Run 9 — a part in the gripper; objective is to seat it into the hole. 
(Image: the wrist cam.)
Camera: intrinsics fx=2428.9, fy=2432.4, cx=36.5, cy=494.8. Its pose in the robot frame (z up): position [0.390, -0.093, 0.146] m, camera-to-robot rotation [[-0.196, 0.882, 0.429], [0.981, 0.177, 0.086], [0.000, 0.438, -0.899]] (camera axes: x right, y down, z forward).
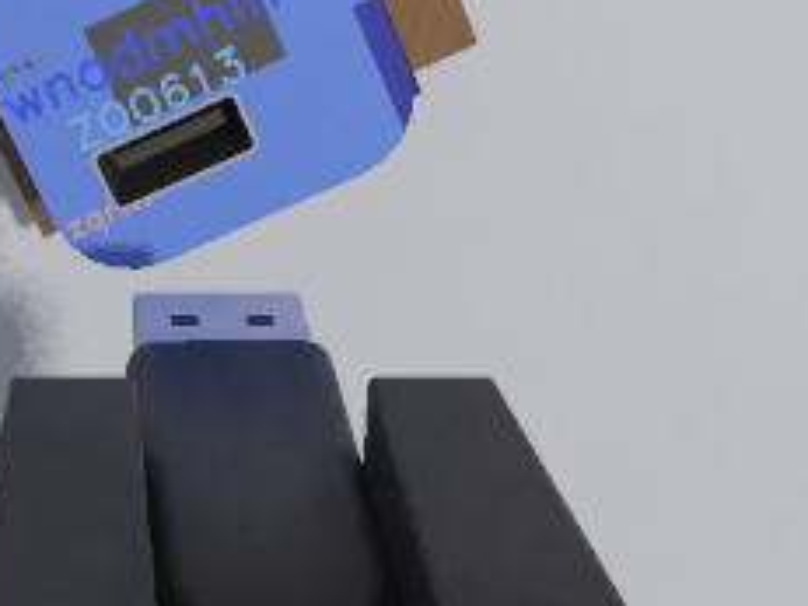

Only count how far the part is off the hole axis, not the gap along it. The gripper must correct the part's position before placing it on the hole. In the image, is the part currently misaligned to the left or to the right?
To the right
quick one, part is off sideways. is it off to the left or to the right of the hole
to the right
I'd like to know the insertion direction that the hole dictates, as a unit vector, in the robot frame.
[0.00, 0.00, -1.00]
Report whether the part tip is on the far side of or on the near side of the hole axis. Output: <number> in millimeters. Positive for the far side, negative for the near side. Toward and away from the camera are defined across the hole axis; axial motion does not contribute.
3
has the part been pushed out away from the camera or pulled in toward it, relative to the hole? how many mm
pushed out away from the camera, 3 mm
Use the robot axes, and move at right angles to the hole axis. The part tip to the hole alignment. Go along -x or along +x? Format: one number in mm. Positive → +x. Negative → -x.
-3
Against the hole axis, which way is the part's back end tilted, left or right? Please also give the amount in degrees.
right, 0.2°
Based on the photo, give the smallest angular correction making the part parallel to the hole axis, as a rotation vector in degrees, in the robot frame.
[0, 0, 0]
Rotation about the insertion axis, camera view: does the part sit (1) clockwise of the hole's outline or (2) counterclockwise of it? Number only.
1
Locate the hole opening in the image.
(174, 152)
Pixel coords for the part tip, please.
(215, 320)
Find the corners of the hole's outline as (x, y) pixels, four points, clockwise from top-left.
(93, 156), (232, 94), (255, 147), (118, 208)
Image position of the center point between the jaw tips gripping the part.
(248, 476)
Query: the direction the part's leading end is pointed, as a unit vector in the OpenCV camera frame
[0.00, -0.44, 0.90]
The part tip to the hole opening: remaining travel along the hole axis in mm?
30 mm
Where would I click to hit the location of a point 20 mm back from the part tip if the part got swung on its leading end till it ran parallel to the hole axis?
(236, 435)
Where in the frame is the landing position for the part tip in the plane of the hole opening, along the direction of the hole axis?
(191, 186)
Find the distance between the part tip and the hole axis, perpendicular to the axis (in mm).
3 mm
